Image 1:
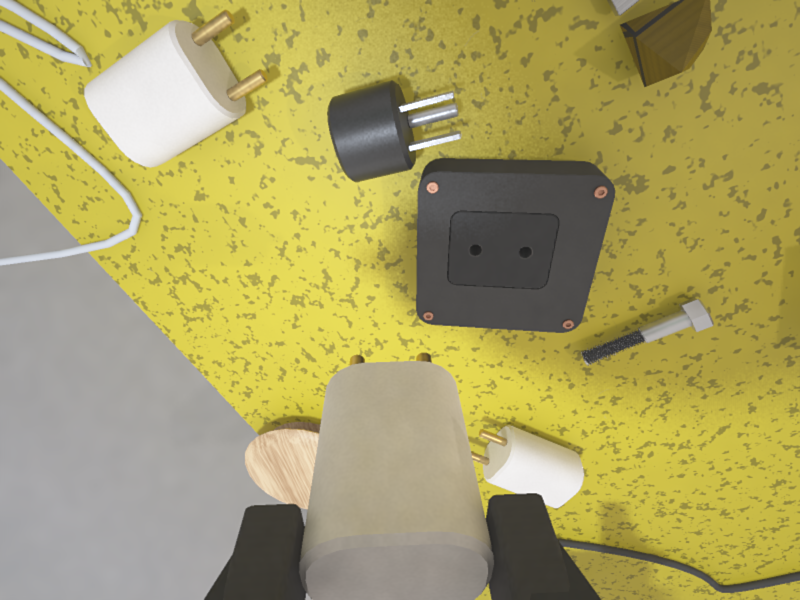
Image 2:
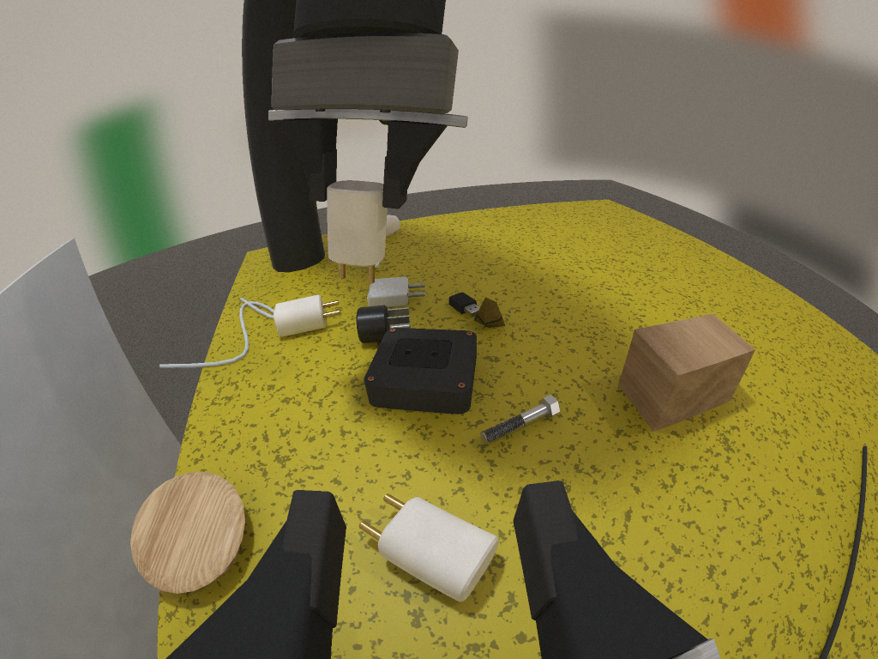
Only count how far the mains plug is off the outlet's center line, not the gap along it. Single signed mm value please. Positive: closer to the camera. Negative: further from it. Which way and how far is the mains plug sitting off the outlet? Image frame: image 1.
-6.0

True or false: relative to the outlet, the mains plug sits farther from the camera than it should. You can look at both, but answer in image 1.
True

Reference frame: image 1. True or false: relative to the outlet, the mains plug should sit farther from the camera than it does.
False

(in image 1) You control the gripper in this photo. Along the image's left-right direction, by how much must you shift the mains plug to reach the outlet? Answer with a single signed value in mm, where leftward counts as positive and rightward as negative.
-35.0 mm

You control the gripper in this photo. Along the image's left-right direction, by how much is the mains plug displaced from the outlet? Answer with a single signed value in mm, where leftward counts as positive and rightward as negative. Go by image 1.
+35.0 mm

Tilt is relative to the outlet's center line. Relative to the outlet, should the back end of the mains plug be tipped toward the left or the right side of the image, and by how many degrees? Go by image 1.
Toward the left side, 9 degrees
